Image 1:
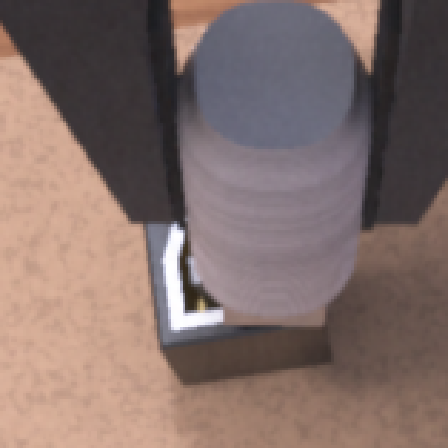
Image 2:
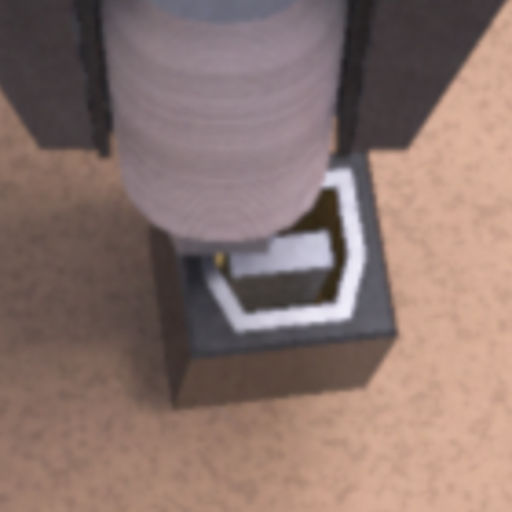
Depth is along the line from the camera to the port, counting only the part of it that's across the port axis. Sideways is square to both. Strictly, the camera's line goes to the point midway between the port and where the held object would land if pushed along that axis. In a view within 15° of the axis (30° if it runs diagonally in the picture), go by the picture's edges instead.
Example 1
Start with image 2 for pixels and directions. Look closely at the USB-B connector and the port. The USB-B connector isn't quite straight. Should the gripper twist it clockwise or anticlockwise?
anticlockwise
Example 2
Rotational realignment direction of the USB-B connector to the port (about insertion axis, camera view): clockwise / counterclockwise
counterclockwise
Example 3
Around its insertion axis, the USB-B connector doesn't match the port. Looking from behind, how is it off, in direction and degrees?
Clockwise by 8.2°
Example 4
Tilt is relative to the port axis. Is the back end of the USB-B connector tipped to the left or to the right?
left
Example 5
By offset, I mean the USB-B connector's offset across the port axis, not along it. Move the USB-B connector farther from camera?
No
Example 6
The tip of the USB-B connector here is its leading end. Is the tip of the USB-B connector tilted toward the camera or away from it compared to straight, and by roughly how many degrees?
Away from the camera, 2.9°
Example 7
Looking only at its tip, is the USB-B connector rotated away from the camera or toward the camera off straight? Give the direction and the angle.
Away from the camera, 2.9°
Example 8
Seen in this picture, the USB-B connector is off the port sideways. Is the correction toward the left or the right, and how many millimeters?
Toward the right, 4.6 mm
